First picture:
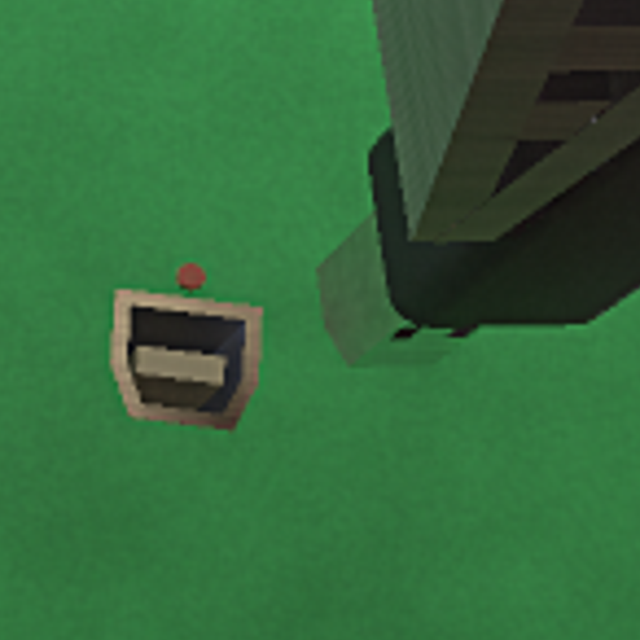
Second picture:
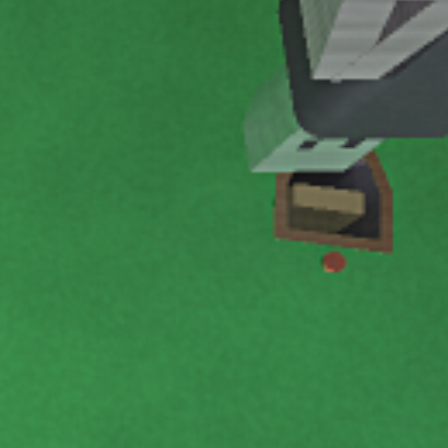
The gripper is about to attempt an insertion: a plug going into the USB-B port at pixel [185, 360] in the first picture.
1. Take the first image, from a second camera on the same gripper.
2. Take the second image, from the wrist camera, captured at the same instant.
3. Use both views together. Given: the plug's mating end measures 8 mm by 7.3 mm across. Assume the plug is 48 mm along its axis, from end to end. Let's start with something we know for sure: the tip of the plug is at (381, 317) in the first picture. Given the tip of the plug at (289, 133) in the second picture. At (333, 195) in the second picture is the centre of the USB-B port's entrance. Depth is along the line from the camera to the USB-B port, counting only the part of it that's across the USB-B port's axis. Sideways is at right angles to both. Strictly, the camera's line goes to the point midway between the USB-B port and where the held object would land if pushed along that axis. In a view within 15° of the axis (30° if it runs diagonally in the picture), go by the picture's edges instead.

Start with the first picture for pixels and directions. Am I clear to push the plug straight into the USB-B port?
No. Twist the plug 10 degrees clockwise, as seen from its rear end. Shift the plug 7.2 mm up in the image and 5.6 mm toward the camera. Then slide it straight in.

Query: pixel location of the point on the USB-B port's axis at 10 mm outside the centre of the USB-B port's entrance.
(241, 300)

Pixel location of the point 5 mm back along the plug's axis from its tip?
(419, 284)

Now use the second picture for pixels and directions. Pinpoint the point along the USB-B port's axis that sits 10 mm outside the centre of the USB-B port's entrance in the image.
(396, 149)

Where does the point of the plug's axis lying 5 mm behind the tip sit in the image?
(319, 106)

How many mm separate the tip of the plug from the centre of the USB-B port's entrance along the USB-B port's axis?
10.3 mm

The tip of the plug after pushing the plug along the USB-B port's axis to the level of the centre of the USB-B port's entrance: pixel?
(234, 181)

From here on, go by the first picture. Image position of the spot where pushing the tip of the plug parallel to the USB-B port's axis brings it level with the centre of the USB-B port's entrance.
(310, 378)

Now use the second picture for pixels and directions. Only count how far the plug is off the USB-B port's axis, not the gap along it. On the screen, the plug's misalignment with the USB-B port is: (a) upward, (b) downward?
(a) upward

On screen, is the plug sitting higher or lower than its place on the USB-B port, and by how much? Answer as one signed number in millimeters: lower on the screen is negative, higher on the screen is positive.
+6.7 mm

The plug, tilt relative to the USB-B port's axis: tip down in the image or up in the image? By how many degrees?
0 degrees
